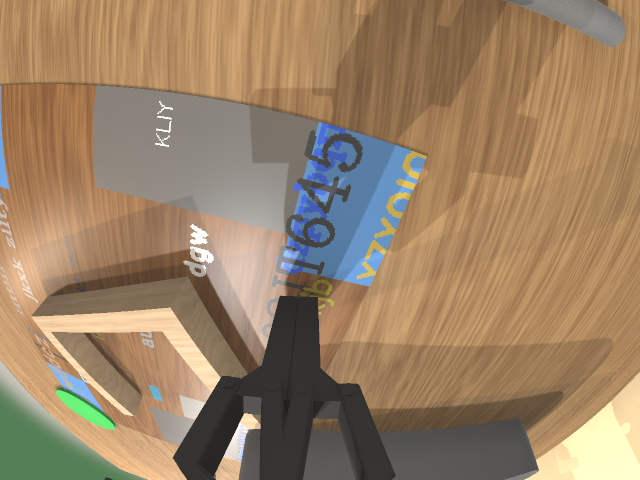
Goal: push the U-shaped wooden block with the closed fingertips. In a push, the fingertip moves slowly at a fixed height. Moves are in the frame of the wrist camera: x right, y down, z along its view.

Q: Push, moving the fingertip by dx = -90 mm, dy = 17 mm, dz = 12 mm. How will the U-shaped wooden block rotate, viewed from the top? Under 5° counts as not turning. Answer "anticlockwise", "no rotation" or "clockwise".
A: anticlockwise

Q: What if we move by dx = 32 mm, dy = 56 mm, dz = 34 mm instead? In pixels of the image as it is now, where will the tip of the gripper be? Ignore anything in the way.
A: [355, 380]

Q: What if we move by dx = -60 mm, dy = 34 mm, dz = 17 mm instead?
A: [198, 353]
